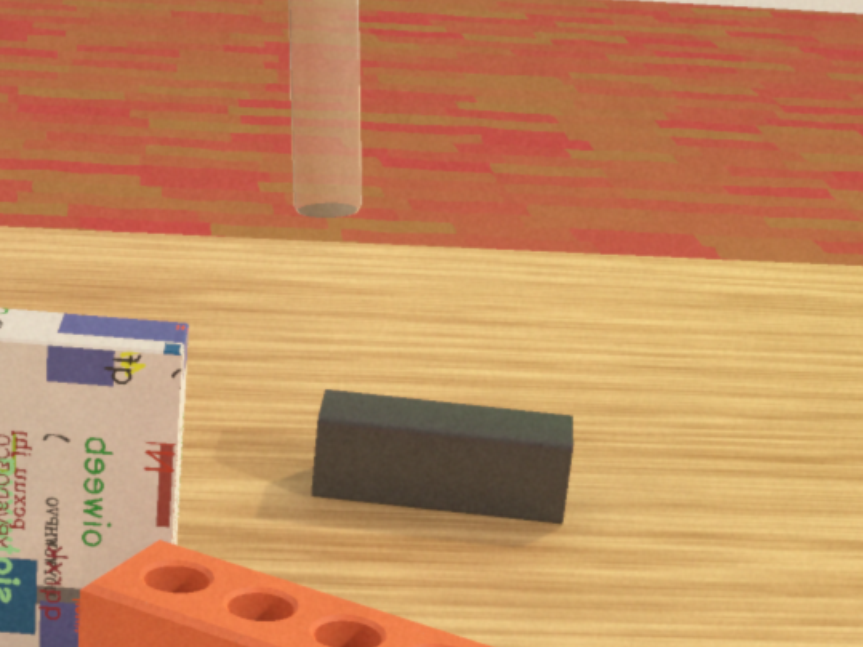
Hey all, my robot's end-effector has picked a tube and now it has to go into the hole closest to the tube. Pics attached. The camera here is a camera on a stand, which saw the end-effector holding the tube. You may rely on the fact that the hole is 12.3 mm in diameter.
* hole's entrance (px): (261, 603)
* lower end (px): (327, 210)
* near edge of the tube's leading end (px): (327, 217)
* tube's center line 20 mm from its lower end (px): (325, 92)
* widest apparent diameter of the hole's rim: 66 px
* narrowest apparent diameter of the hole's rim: 30 px
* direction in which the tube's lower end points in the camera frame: [0.02, 0.93, 0.38]
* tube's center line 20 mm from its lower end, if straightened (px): (337, 94)
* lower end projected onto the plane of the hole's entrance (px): (295, 606)
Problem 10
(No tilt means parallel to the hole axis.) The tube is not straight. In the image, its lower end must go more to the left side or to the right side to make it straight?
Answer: left
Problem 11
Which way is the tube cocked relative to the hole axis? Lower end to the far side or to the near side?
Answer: near side
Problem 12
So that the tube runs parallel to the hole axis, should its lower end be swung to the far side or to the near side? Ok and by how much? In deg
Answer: 2.7° to the far side
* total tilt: 6.4°
